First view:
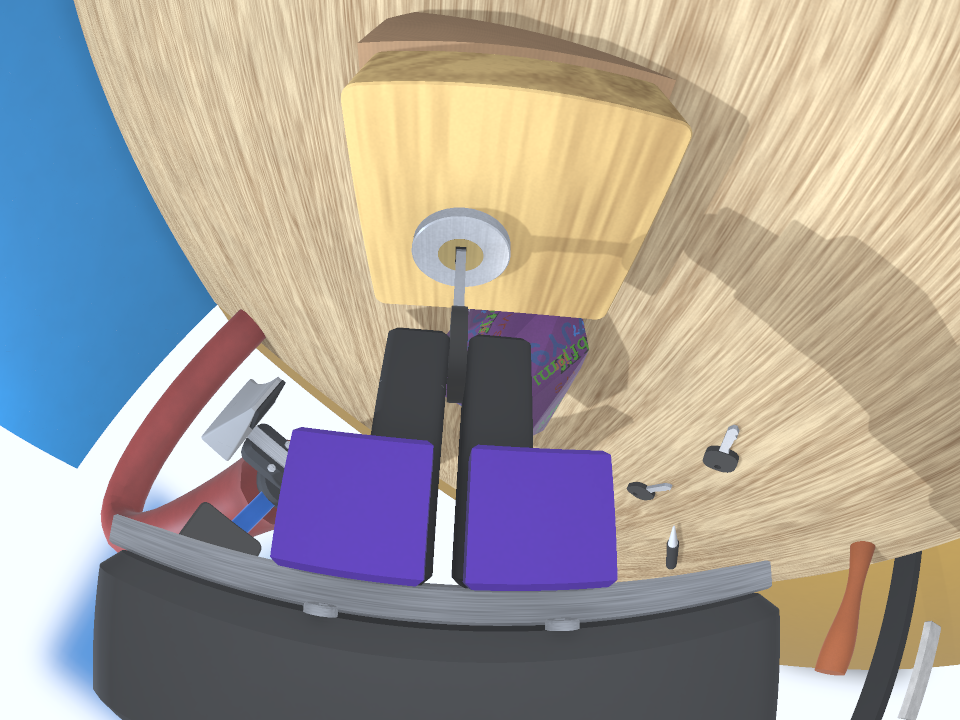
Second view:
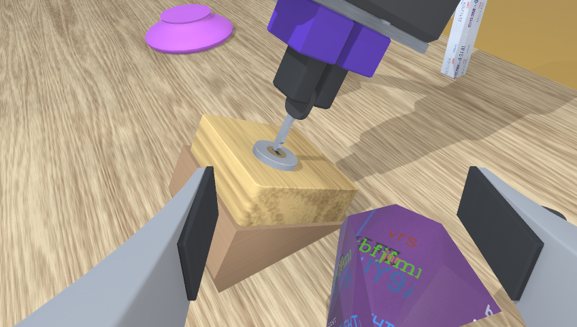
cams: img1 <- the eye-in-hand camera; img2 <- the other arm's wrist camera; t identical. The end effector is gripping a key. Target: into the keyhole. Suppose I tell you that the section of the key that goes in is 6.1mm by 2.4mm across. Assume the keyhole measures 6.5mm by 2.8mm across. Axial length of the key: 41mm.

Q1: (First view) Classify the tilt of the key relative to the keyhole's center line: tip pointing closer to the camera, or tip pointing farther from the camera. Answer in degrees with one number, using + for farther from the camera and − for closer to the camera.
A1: 0
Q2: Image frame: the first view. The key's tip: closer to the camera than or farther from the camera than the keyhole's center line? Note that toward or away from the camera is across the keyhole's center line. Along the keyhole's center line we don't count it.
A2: closer
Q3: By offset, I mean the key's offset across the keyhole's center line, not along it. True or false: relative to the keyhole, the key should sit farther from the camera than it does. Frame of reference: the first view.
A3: True
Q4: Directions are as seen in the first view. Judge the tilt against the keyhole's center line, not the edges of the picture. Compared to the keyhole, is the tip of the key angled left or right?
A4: Left.
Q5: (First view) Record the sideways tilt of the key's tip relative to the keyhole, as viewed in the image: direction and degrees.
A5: Left, 2°
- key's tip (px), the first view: (461,251)
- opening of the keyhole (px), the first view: (460,255)
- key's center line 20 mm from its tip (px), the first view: (458,312)
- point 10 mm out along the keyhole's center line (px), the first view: (457,283)
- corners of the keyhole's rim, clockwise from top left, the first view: (455,246), (466,247), (465,264), (455,263)
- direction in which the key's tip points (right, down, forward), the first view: [0.00, -0.86, 0.51]
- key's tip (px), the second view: (275,150)
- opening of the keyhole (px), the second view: (276,152)
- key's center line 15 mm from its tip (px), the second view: (286,127)
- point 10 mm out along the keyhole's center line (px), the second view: (283,136)
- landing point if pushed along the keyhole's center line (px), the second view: (275,150)
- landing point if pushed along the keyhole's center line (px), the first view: (461,251)
